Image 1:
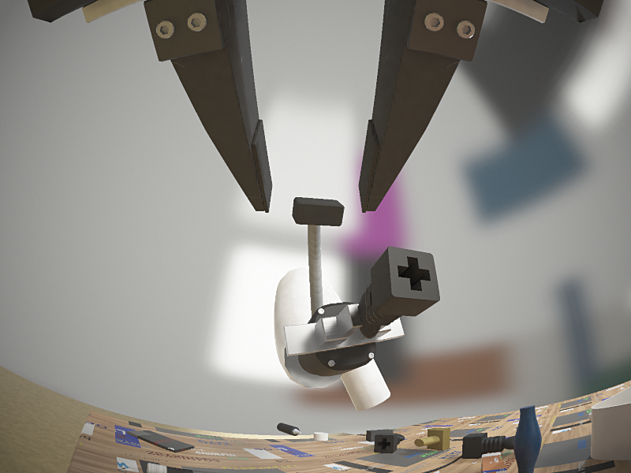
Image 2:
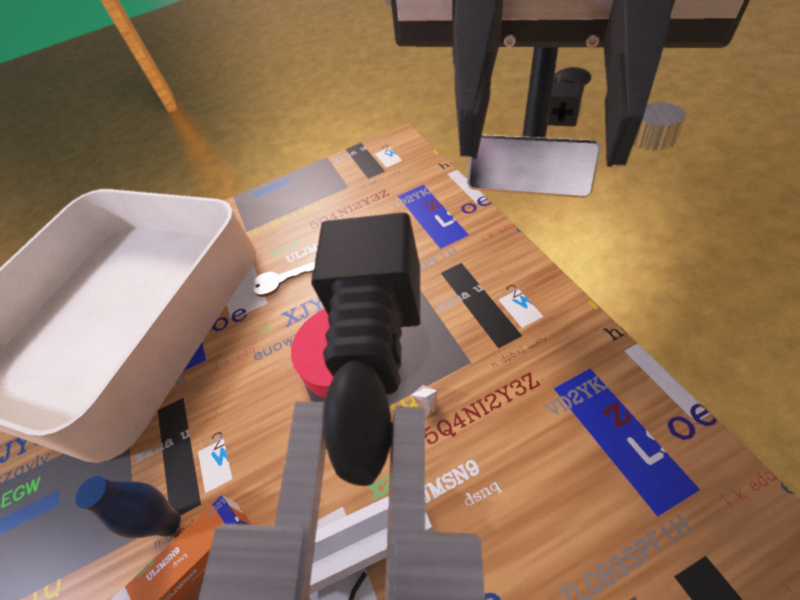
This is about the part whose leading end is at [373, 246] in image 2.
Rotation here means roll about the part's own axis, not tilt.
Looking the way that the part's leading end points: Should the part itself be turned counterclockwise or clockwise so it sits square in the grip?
clockwise
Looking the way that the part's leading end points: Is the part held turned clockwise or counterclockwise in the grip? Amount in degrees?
counterclockwise, 14°
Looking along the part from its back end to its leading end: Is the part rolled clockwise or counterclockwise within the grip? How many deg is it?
counterclockwise, 14°
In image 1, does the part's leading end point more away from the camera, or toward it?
toward
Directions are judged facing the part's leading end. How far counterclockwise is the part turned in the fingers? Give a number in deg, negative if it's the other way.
-14
